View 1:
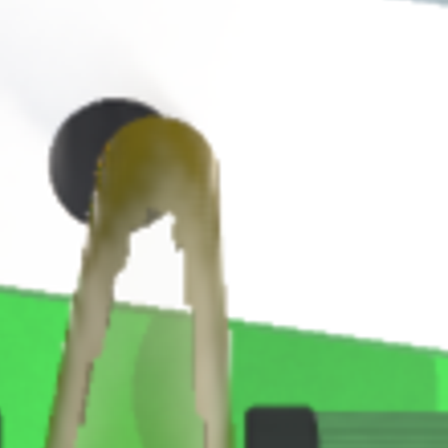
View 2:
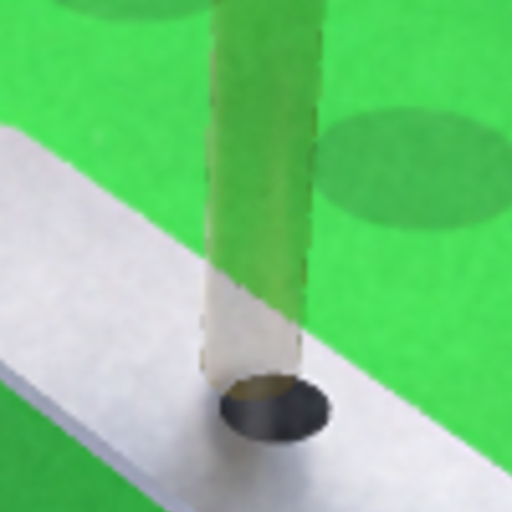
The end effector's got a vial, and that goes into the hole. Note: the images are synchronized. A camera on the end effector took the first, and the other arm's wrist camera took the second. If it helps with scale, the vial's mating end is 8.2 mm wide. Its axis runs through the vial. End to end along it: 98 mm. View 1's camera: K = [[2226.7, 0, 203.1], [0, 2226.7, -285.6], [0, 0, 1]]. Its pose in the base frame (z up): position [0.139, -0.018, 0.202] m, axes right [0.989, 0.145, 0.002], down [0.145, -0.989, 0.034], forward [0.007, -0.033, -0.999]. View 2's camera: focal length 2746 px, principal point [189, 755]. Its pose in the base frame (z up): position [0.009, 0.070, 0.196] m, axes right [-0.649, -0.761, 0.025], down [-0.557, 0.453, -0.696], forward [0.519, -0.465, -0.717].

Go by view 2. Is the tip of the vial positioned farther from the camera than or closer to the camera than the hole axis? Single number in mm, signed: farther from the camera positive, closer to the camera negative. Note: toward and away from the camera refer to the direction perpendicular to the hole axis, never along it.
+2

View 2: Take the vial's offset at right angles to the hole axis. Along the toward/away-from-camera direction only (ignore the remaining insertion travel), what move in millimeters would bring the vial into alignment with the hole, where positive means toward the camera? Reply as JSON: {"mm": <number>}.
{"mm": 2}
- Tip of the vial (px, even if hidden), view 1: [159, 174]
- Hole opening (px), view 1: [116, 165]
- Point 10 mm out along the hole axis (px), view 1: [110, 203]
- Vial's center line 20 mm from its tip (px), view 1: [153, 259]
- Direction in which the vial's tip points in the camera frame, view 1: [0.00, -0.03, 1.00]
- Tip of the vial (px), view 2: [250, 373]
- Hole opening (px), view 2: [275, 408]
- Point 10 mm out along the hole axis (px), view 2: [281, 310]
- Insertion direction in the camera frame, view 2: [-0.02, 0.70, 0.72]
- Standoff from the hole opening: 2 mm
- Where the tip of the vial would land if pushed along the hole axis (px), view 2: [249, 392]
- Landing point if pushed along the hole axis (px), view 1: [160, 167]
